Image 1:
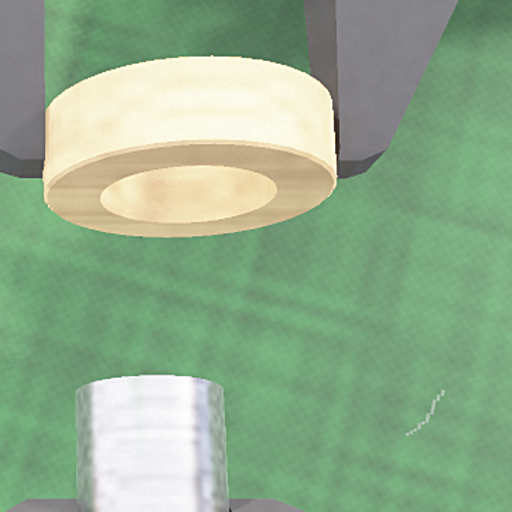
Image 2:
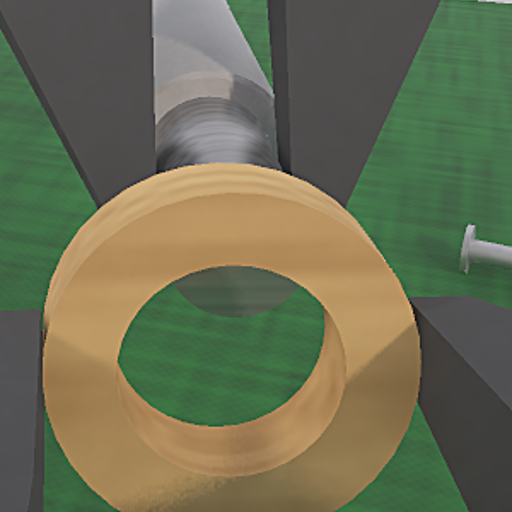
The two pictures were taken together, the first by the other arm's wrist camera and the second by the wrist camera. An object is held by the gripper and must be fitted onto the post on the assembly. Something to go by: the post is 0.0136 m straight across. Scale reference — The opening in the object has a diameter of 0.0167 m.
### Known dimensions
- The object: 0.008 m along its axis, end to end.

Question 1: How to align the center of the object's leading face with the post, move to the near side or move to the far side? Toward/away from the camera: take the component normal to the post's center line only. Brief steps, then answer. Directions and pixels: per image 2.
Image 2: leading end at (218, 329), post at (238, 251)
Image 1: leading end at (187, 196), post at (148, 391)
Let g be the gap along the axis, d the offset away from image 2's camera, and s the offset to the right in image 2
s ≈ -3.5 mm
In image 2 it looks 5.4 mm out along the axis: 0.43 g + 0.9 d + 0.03 s = 5.4
In image 1 it looks 18.6 mm out along the axis: 0.98 g - 0.19 d + 0.08 s = 18.6
Solving: g = 18.7 mm, d = -2.8 mm
Final answer: far side
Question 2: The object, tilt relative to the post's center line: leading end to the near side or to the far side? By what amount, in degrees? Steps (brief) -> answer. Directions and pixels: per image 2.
If it were straight, the object would be seen about 28° from end-on
It's seen about 25° from end-on
Its back end leans 28 - 25 = 3° to the near side, so its leading end points to the far side
Final answer: 3° to the far side
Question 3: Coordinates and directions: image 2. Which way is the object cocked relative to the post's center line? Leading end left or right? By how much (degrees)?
1° left
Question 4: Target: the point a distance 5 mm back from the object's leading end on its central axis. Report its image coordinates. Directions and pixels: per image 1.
(185, 147)
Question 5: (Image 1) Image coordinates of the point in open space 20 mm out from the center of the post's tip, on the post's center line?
(143, 191)
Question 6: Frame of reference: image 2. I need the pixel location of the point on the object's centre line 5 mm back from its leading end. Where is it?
(226, 357)
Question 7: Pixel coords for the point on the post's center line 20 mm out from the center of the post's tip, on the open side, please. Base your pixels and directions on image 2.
(271, 356)
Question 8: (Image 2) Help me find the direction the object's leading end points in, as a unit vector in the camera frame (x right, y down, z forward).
[0.02, -0.23, 0.97]
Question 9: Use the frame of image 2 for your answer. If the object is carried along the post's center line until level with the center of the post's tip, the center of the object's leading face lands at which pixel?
(194, 234)
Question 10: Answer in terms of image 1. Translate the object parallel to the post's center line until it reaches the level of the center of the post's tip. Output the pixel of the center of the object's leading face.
(195, 387)
